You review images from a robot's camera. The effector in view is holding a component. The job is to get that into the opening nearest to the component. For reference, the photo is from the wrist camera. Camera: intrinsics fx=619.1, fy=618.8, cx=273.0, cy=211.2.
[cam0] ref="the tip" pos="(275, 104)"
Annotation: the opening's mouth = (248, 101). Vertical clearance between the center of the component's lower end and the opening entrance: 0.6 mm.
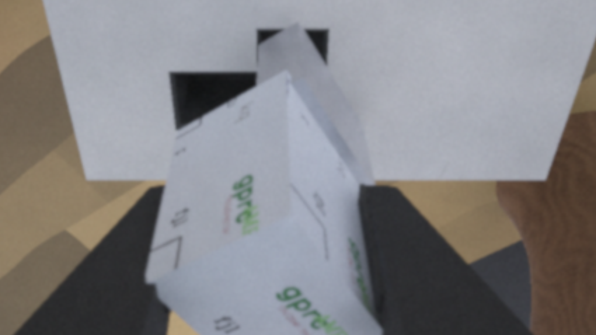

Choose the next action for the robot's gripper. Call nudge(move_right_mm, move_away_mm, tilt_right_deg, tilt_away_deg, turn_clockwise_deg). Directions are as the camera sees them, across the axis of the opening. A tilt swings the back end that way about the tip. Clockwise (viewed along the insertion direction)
nudge(-6.2, 0.0, 0, 0, 32)

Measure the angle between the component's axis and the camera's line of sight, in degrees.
30.1

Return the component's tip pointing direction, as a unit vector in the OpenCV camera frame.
[0.00, -0.64, 0.77]

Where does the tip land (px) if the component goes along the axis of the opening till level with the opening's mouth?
(275, 102)

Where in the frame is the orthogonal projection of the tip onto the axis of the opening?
(248, 103)

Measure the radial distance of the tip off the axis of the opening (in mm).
6
